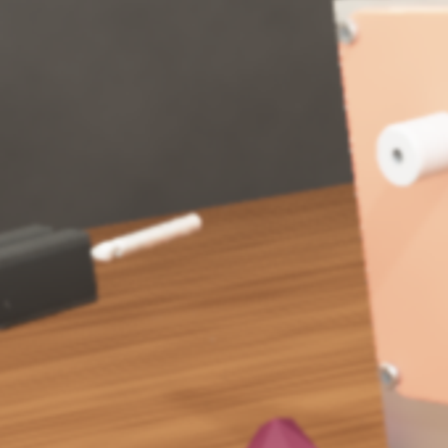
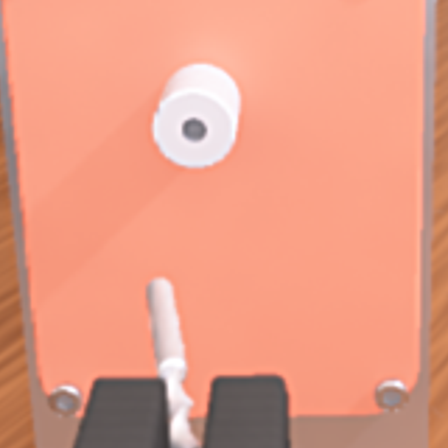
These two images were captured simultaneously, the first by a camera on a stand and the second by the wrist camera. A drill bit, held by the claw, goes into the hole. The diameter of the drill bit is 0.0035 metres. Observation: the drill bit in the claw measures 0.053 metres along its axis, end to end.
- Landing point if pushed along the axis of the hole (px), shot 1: (398, 165)
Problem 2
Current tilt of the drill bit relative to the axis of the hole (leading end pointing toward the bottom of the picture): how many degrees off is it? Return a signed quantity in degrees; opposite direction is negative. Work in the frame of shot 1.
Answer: -2
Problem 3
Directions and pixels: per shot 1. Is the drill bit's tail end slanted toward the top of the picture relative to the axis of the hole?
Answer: No
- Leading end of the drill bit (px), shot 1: (195, 222)
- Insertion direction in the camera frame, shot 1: [0.68, -0.16, 0.72]
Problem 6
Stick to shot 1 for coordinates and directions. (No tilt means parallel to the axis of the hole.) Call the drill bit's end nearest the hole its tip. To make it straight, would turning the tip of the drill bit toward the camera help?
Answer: Yes
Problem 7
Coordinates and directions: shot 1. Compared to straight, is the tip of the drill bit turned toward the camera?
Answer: No
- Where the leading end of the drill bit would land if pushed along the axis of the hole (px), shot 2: (194, 141)
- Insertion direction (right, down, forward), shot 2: [0.01, -0.35, 0.94]
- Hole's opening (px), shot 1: (397, 156)
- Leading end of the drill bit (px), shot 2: (158, 289)
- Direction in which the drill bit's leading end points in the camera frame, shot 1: [0.54, -0.15, 0.82]
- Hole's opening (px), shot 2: (194, 130)
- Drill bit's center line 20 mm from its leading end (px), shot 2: (170, 360)
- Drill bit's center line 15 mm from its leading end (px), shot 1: (146, 239)
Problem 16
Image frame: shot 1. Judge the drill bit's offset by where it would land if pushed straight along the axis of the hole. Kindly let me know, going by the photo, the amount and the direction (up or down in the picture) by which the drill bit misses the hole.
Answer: Down, 1.9 mm
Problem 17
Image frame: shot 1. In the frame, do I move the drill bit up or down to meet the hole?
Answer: up
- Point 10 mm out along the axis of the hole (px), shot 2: (189, 149)
